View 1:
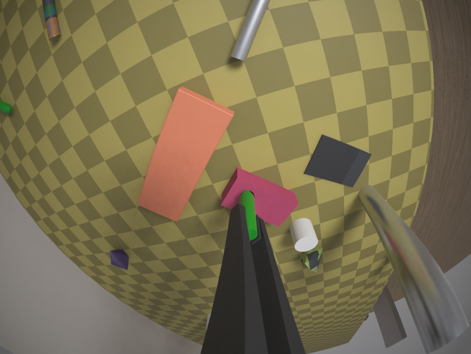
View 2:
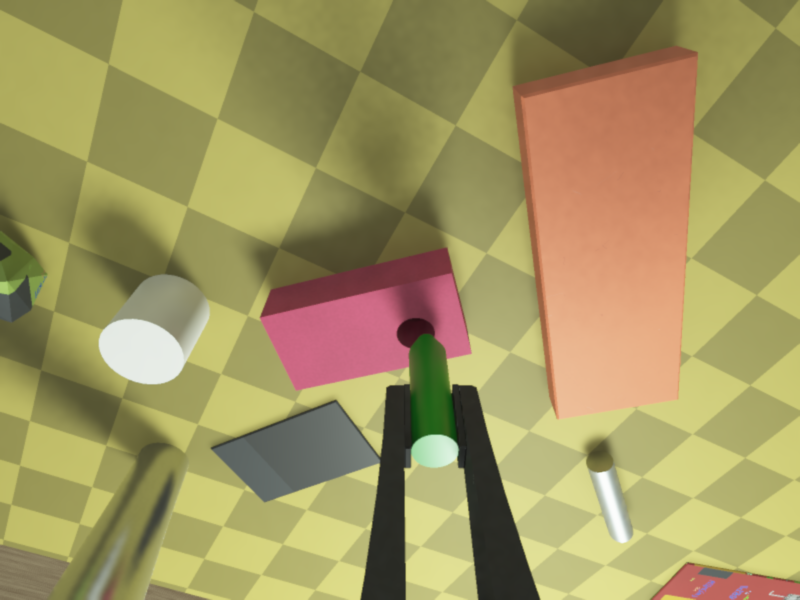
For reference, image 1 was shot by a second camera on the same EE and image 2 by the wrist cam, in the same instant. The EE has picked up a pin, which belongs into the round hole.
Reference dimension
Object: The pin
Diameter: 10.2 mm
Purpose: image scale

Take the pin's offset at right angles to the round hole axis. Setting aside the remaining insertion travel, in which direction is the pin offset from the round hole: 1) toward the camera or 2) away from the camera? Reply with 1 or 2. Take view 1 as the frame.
1
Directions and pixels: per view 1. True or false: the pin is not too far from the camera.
True
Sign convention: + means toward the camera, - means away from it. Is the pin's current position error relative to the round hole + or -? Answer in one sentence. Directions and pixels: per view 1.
The error is +.
